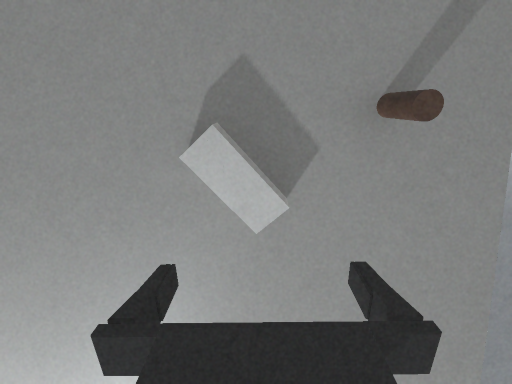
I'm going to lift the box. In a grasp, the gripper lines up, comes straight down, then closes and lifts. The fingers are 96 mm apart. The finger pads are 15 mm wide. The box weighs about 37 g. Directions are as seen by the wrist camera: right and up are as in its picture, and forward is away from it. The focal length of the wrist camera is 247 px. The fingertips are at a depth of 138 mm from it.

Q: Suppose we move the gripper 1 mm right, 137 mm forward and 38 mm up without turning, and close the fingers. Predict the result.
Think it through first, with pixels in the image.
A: Open fingertips: (217, 199) and (303, 197)
Their height above the table: 7 mm
Way in: clear.
The fingers overlap it by 21 mm from their tips.
Width at the pads: 64 mm
Once gripped, the pads press on it about 15° from head-on.
Weight: about 37 g
Center of mass: (237, 179), 33 mm horizontally from the middle of where it's gripped
The pads can hold that.
Answer: It's held firmly, and lifts cleanly.
